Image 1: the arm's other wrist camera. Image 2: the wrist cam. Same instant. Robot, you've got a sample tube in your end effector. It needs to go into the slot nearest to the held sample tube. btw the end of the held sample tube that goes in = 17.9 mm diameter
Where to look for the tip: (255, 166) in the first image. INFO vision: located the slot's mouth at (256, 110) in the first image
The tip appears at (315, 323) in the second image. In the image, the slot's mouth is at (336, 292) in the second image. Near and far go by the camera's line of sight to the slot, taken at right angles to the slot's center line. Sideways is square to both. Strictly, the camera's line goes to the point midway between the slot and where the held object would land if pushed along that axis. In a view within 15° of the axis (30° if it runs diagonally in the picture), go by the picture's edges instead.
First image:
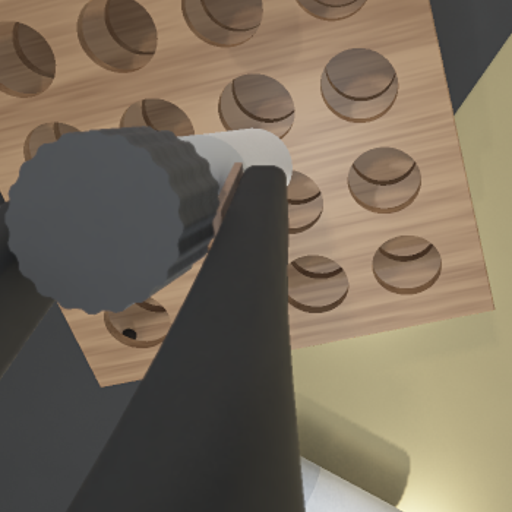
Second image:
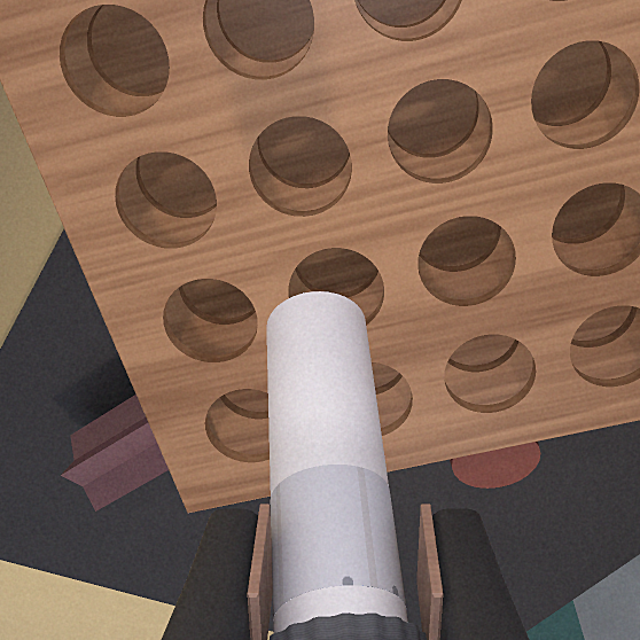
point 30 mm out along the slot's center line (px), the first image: (233, 155)
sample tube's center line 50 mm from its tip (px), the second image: (337, 582)
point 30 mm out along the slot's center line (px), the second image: (334, 364)
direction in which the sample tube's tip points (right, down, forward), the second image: [-0.08, -0.71, 0.70]
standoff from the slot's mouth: 24 mm
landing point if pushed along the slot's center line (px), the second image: (319, 269)
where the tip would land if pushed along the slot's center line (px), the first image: (270, 129)
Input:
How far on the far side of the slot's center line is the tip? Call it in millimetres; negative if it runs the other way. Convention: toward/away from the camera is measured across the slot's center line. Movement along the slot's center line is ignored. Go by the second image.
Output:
-5
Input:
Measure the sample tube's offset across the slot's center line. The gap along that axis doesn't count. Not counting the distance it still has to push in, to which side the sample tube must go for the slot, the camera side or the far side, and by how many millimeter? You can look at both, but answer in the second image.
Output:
To the far side, 5 mm.
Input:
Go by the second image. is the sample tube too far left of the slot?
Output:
yes
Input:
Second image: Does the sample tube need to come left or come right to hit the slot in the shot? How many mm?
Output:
Right, 4 mm
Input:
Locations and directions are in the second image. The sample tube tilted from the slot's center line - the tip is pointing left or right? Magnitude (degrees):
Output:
left, 5.8 deg
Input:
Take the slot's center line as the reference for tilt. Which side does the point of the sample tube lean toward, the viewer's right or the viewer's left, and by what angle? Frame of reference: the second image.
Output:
The viewer's left, 5.8°
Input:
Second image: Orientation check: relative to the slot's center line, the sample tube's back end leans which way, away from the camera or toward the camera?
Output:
away
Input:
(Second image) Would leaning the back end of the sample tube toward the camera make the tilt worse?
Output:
No
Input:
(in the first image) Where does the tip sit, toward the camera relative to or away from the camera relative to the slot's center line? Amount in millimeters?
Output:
away, 3 mm
